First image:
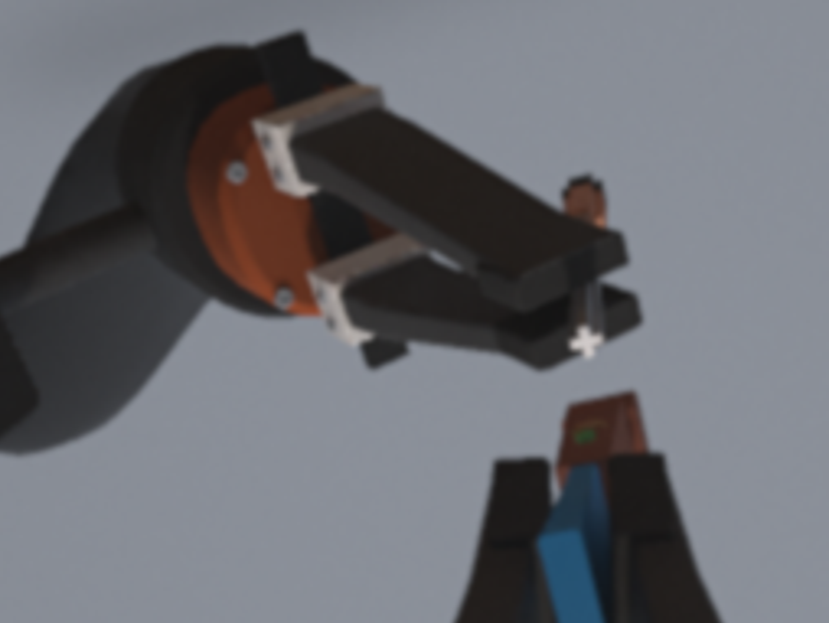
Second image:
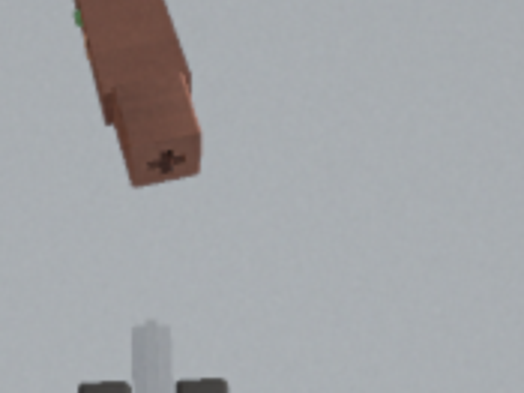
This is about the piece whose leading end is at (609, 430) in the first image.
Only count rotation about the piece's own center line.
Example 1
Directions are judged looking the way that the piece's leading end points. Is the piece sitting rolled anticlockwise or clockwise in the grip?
Anticlockwise
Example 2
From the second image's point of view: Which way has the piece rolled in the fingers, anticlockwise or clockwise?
Clockwise
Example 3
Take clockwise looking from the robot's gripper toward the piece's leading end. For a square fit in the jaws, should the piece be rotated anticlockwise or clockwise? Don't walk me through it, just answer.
Clockwise
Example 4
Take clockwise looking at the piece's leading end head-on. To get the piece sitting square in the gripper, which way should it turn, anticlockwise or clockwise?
Anticlockwise
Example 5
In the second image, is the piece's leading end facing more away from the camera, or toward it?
Toward
